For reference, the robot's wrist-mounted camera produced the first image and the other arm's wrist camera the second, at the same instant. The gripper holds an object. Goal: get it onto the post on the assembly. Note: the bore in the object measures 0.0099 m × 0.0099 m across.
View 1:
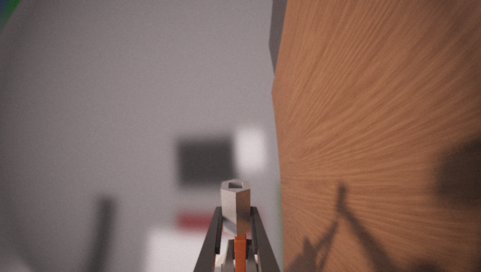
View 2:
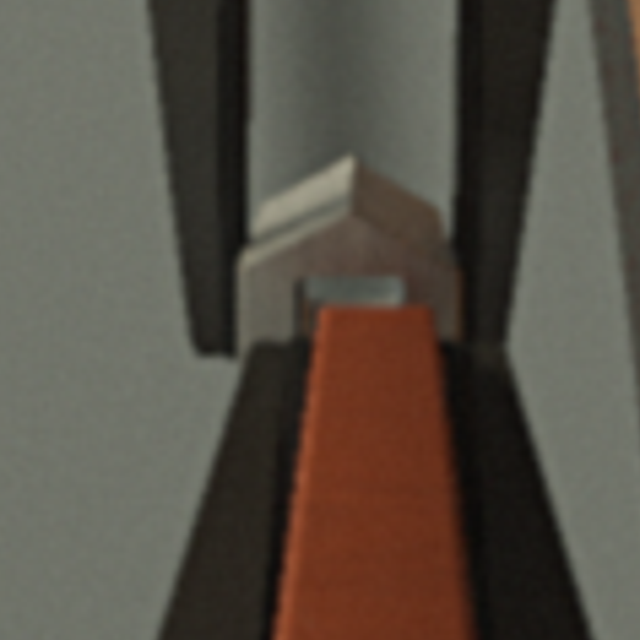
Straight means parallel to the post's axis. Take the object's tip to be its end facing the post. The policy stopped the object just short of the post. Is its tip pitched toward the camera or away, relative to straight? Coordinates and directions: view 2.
Its tip is pitched toward the camera.
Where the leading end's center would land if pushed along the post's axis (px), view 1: [236, 236]
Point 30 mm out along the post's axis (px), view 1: [240, 207]
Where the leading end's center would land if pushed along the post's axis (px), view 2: [345, 363]
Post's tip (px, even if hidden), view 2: [378, 358]
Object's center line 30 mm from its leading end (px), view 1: [235, 194]
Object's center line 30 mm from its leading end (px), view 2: [350, 268]
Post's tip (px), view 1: [240, 236]
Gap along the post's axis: 10 mm
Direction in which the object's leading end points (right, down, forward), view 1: [0.01, 0.99, 0.16]
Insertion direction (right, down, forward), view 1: [0.00, 0.98, 0.22]
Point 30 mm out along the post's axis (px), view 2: [379, 271]
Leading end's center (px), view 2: [348, 330]
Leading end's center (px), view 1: [236, 227]
